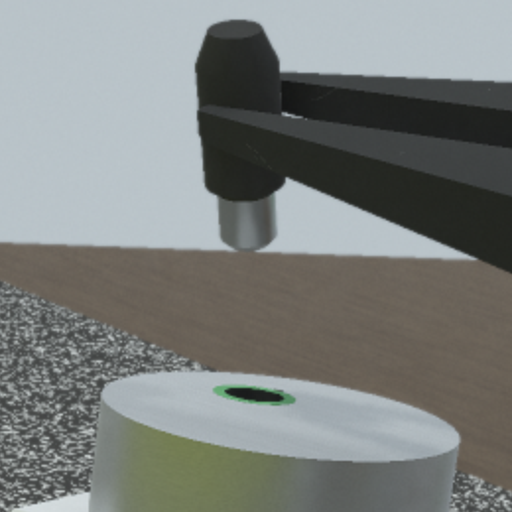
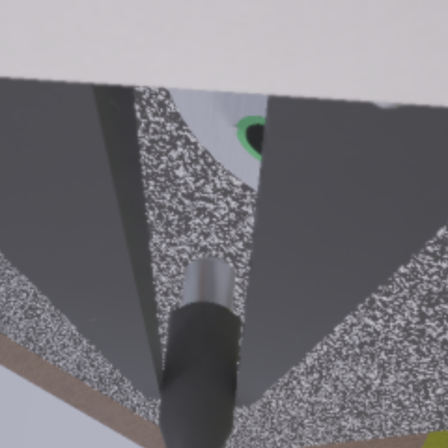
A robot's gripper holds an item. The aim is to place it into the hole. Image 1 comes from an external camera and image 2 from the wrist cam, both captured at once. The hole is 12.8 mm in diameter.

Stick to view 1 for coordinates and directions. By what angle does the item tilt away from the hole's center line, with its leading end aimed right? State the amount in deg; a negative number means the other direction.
9.9

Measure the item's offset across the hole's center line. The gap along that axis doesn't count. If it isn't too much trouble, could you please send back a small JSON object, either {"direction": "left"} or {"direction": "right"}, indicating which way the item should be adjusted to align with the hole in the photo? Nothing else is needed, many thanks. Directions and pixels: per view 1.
{"direction": "right"}

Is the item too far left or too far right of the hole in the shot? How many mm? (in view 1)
Left, 5.2 mm

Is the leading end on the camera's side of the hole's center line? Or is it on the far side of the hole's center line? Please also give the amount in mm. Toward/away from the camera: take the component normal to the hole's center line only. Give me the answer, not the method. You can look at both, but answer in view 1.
Far side, 2.6 mm

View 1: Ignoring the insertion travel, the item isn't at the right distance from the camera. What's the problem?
It's too far from the camera.

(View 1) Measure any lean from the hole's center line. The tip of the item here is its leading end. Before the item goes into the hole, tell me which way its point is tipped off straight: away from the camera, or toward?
Away

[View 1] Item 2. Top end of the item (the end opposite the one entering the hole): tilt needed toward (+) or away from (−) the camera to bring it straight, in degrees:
-19.6°
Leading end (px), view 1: (249, 242)
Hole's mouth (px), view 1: (254, 394)
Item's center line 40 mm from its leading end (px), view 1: (237, 62)
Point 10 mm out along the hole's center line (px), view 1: (260, 348)
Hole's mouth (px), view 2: (269, 143)
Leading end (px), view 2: (210, 265)
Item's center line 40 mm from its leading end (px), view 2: (195, 427)
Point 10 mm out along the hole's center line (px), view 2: (250, 177)
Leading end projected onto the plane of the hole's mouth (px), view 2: (269, 158)
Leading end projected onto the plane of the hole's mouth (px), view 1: (230, 389)
